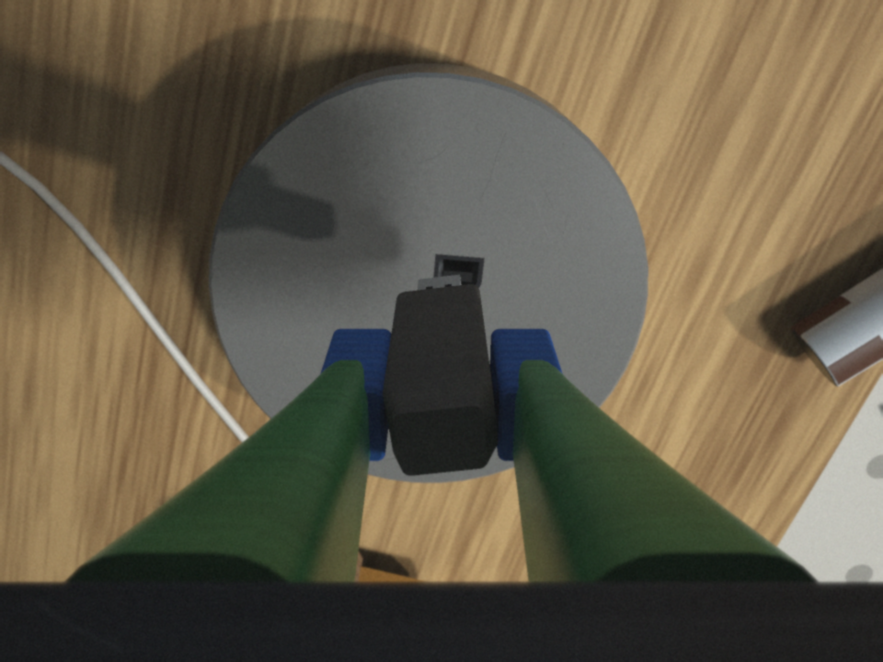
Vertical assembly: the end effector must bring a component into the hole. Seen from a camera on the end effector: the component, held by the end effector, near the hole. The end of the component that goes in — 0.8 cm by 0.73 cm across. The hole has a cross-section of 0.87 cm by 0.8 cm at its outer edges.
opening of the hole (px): [457, 277]
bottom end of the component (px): [441, 294]
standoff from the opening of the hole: 21.3 mm
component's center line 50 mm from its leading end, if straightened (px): [441, 432]
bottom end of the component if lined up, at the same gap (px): [460, 315]
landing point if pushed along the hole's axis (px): [441, 258]

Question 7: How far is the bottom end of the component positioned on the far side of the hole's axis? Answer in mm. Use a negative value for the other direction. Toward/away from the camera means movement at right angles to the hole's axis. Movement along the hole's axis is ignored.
-4.5

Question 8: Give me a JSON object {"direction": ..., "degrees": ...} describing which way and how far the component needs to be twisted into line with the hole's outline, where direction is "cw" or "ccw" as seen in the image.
{"direction": "cw", "degrees": 12.2}

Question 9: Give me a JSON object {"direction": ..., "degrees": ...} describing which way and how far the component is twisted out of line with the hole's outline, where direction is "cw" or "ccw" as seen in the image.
{"direction": "ccw", "degrees": 12.2}
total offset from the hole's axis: 5.7 mm
